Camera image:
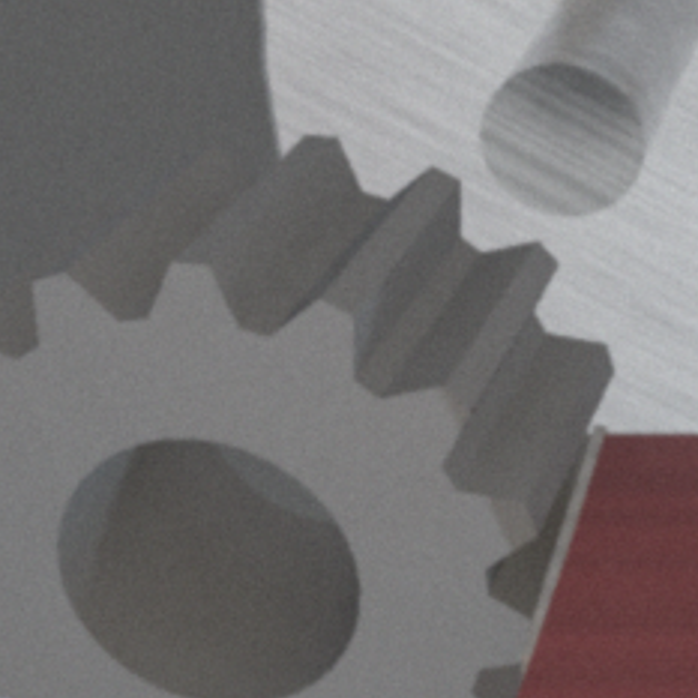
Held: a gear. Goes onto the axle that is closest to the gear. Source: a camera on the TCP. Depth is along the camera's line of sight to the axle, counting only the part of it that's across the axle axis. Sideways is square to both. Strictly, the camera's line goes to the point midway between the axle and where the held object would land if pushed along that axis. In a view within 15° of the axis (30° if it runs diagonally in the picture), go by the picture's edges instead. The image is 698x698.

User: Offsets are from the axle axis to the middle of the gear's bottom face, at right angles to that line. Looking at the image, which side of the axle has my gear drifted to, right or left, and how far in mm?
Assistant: Left, 3.9 mm

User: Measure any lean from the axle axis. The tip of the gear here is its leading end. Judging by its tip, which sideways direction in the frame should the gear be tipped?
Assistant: Left

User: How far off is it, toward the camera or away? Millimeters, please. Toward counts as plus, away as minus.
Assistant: -2.4 mm
